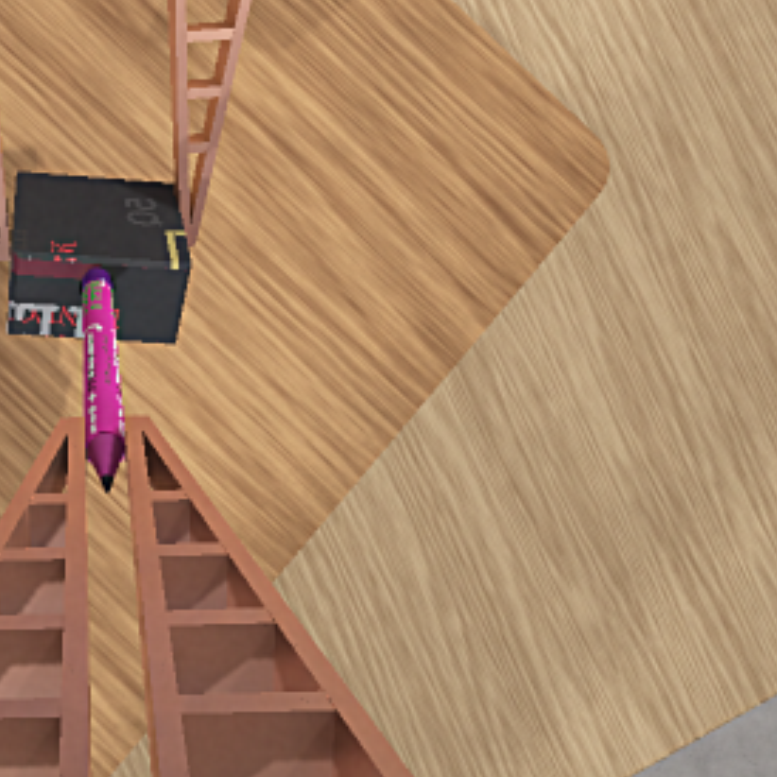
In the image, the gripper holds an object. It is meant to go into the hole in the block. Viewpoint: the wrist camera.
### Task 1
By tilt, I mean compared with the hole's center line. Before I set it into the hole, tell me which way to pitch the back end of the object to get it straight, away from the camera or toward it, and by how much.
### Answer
Away from the camera by 15°
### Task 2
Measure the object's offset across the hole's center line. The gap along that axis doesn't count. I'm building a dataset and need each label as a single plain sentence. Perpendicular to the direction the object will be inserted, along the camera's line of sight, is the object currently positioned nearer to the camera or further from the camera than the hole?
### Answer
It is positioned nearer to the camera.
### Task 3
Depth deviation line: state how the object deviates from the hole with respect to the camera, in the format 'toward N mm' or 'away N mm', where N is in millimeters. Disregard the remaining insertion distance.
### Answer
toward 2.7 mm
